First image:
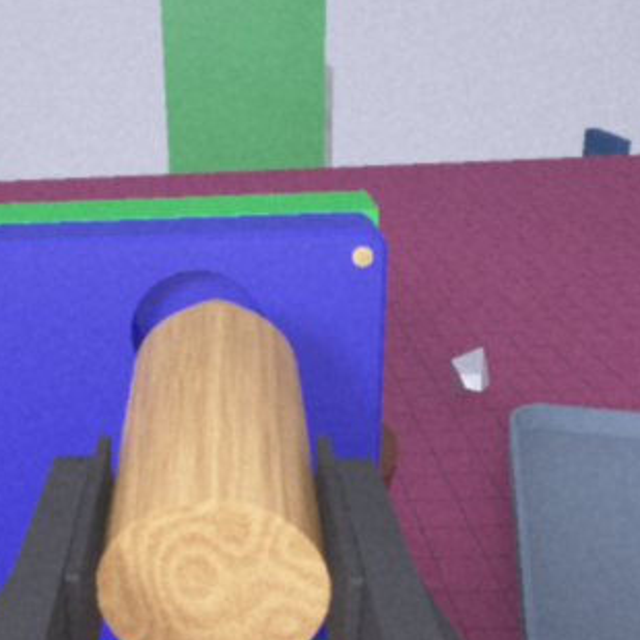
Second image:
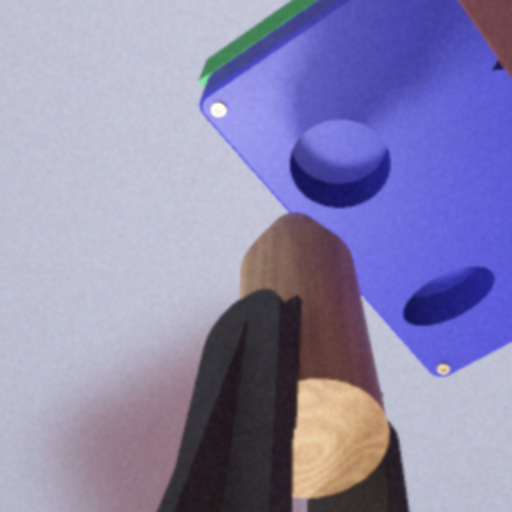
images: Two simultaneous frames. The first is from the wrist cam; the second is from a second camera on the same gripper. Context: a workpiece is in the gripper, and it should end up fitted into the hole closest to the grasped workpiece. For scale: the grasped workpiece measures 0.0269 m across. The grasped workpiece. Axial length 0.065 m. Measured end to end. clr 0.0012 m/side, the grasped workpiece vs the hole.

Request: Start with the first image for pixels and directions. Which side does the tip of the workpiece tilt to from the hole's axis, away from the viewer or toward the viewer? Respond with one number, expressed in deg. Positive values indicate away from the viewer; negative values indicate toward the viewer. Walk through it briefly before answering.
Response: If it were straight, the workpiece would be seen about 22° from end-on
It's seen about 28° from end-on
Its tail end leans 28 - 22 = 6° away from the viewer, so its tip points toward the viewer
Answer: -6
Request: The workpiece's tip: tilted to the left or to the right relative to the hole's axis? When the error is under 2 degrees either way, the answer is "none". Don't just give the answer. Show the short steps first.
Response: Tip at [216, 332]
50 mm back along its center line: [213, 511]
If it were straight, that would be at [217, 480]
The difference has a component of 3.4 px to the left
At about 7.75 px/mm, that's 3.4 / 7.75 = 0.4 mm
Its tail end leans asin(0.4 / 50) = 0° that way
Answer: none
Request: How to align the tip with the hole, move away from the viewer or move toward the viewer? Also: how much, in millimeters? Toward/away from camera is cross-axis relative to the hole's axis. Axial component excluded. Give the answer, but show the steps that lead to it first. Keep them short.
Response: The first image: tip at [216, 332], hole at [198, 334]
The second image: tip at [294, 234], hole at [340, 165]
Let g be the gap along the axis, d the offset away from the first image's camera, and s the offset to the right in the first image
s ≈ 3.5 mm
In the first image it looks -0.6 mm out along the axis: 0.38 g + 0.92 d - 0.02 s = -0.6
In the second image it looks 17.0 mm out along the axis: 0.51 g - 0.44 d - 0.74 s = 17.0
Solving: g = 28.0 mm, d = -12.1 mm
Answer: 12.1 mm away
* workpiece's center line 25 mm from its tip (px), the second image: [299, 296]
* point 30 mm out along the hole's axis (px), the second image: [342, 226]
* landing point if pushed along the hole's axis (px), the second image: [297, 176]
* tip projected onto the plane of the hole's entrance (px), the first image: [215, 281]
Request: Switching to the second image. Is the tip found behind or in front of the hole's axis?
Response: behind
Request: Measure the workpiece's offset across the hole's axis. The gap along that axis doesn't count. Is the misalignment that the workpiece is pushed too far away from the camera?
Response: Yes
